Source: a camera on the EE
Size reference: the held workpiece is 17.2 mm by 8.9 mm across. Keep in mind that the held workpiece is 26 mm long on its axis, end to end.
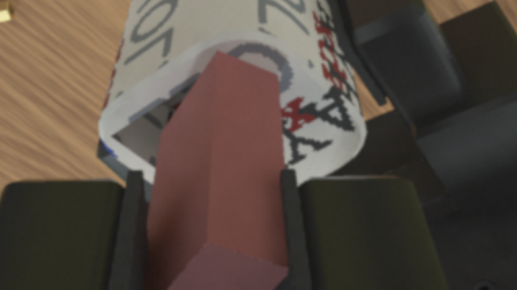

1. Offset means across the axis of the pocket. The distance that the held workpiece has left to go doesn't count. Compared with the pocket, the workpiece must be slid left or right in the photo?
Left
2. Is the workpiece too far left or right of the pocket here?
right
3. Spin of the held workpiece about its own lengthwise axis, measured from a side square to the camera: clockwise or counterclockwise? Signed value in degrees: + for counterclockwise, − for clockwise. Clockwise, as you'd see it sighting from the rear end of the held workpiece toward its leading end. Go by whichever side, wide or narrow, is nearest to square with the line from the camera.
-25
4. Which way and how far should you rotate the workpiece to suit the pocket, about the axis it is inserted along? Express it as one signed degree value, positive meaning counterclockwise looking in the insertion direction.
-21°
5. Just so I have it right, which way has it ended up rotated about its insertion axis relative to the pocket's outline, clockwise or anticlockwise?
Anticlockwise
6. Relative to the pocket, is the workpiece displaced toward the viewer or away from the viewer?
Toward the viewer
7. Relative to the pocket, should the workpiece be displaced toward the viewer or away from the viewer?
Away from the viewer
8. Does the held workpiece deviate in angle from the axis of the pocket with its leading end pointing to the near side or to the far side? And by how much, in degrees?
0°
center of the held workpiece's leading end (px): (217, 105)
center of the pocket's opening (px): (182, 125)
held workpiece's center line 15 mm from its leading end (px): (212, 204)
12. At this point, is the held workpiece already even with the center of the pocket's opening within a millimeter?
yes
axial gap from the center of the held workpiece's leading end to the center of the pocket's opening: 0.1 mm
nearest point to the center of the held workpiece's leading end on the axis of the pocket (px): (182, 126)
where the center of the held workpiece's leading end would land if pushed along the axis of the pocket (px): (217, 104)
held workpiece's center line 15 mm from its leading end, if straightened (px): (212, 204)
